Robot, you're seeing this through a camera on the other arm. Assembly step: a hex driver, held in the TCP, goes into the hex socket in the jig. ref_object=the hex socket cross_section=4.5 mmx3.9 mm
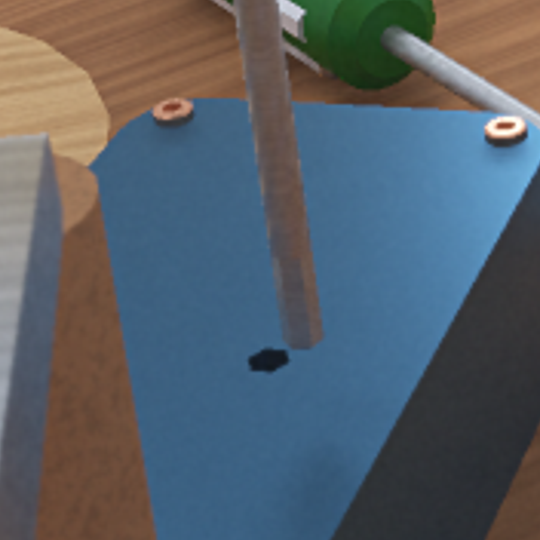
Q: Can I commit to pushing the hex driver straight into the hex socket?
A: Not yet. Turn the hex driver 17° clockwise, as seen from its rear end. Shift the hex driver 3.6 mm to the left and 8.8 mm away from the viewer. Then guide it straight in.
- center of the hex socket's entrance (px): (268, 360)
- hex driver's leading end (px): (303, 341)
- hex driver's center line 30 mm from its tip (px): (263, 54)
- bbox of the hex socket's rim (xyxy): [247, 348, 289, 372]
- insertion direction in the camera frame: [0.10, 0.88, 0.47]
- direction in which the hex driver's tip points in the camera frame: [0.09, 0.89, 0.45]
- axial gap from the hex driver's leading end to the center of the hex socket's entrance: 7.1 mm
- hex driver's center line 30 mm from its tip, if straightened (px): (257, 57)
